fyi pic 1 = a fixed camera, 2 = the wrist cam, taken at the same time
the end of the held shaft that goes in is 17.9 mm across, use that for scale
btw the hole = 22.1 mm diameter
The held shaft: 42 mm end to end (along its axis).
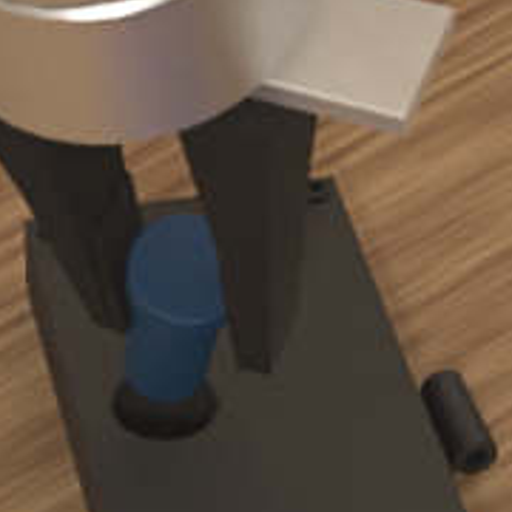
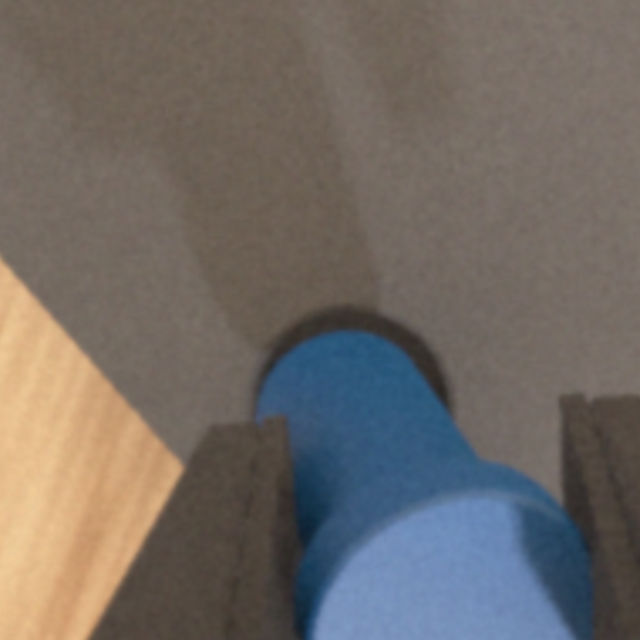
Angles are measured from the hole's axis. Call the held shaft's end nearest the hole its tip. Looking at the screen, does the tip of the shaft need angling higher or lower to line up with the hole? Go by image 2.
Lower
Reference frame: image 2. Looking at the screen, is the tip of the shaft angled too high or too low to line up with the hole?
Too high
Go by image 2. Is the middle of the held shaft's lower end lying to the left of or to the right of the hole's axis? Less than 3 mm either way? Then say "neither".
neither
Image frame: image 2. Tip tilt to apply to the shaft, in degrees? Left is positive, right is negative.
-15°
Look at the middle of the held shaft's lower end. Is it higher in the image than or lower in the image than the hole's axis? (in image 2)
higher
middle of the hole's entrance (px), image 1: (164, 401)
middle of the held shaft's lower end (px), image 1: (165, 361)
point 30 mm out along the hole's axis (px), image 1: (165, 294)
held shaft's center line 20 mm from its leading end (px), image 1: (176, 318)
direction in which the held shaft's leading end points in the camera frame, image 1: [-0.06, 0.31, 0.95]
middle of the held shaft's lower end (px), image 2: (342, 412)
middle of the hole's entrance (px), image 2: (350, 410)
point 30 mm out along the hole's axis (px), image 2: (337, 457)
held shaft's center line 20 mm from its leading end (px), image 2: (389, 500)
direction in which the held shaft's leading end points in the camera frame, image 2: [-0.26, -0.42, 0.87]
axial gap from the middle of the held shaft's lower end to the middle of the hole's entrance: 10 mm
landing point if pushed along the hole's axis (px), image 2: (346, 399)
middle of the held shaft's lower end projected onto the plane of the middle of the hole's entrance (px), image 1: (165, 397)
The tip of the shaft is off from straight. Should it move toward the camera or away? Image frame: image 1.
toward
